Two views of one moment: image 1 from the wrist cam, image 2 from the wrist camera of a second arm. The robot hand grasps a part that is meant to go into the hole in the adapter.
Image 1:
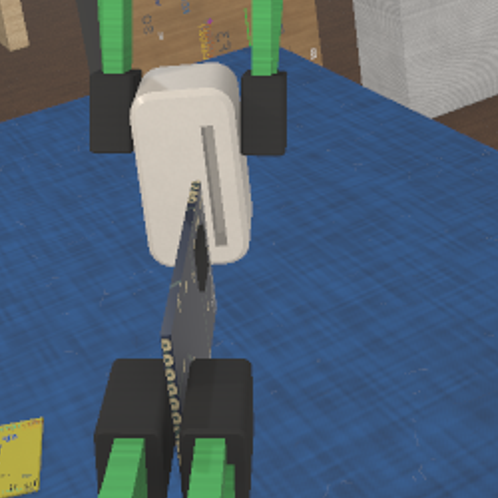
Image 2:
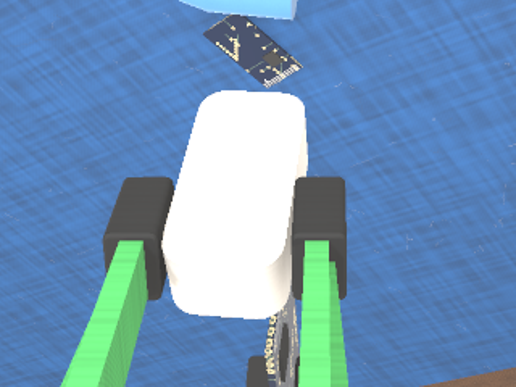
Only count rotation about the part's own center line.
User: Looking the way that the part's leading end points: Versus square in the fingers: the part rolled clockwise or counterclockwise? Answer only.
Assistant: counterclockwise
